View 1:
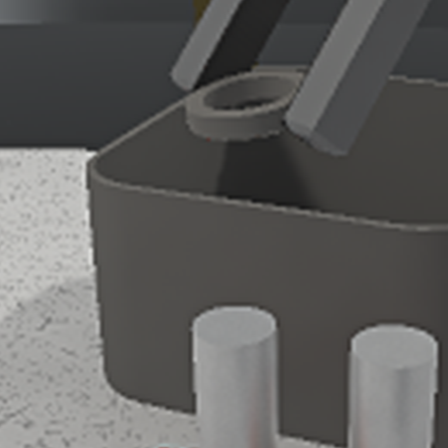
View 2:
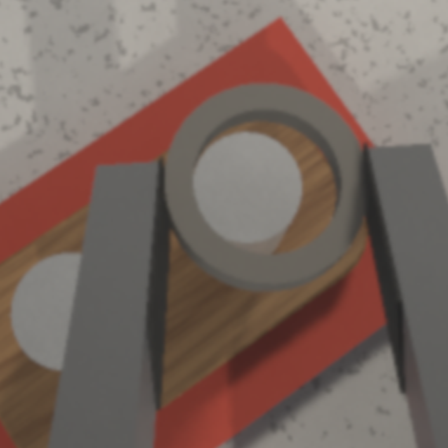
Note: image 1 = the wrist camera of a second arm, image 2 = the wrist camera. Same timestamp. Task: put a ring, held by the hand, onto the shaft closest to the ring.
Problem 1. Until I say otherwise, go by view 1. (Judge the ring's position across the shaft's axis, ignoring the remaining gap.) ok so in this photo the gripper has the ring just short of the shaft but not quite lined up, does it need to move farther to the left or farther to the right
farther to the left
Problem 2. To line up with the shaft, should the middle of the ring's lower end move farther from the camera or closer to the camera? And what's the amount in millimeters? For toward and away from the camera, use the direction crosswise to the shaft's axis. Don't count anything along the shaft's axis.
closer, 4.8 mm
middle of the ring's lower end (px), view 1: [253, 115]
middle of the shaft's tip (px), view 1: [234, 325]
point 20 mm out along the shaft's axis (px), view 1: [231, 240]
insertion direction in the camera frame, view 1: [0.04, 0.87, 0.48]
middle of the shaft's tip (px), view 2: [247, 186]
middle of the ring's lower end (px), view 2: [263, 190]
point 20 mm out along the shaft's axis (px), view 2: [251, 167]
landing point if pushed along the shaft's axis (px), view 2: [250, 230]
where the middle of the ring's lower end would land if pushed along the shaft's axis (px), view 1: [258, 314]
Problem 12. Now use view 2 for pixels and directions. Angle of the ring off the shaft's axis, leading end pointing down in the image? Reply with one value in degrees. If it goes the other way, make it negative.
8
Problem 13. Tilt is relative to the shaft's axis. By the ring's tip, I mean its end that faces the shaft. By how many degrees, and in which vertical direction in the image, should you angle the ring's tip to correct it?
8° up
